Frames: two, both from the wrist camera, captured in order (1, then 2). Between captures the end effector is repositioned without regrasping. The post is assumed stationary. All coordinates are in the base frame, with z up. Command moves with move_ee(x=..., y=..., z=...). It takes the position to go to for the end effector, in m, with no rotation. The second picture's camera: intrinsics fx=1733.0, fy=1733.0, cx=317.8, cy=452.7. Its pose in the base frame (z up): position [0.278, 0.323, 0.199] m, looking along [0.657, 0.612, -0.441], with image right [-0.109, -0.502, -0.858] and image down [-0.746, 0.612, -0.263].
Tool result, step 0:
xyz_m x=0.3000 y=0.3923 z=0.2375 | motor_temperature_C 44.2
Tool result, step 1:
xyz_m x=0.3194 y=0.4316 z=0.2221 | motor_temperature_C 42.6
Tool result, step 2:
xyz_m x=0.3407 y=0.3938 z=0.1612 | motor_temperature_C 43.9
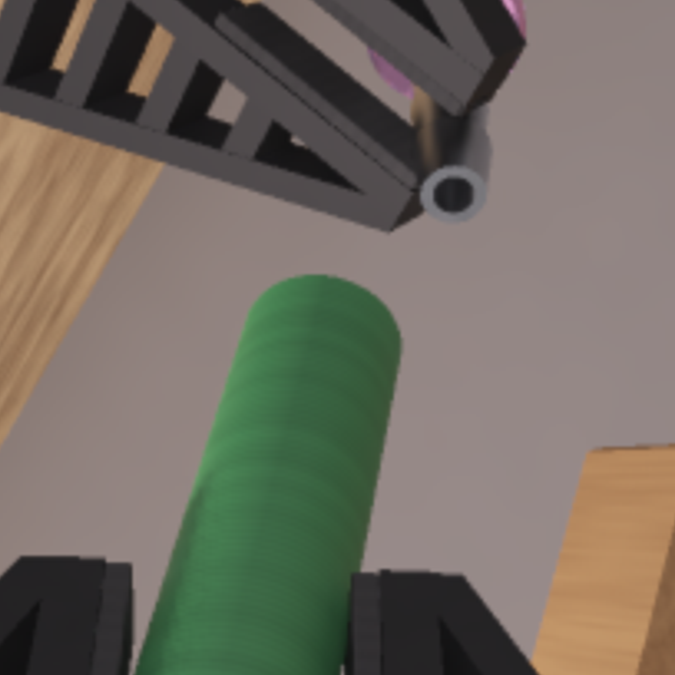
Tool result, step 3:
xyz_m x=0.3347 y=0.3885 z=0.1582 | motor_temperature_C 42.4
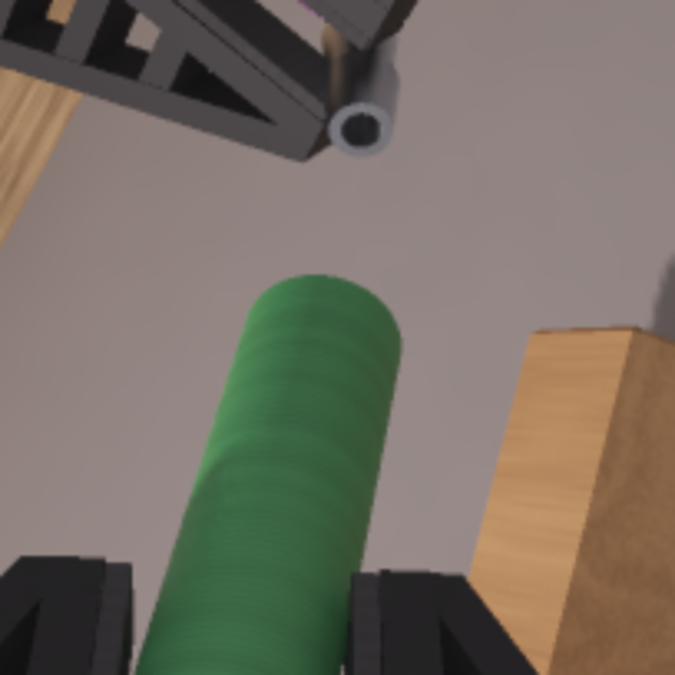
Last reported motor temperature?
42.4 C
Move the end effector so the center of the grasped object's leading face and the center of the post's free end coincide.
move_ee(x=0.3623, y=0.3891, z=0.1507)
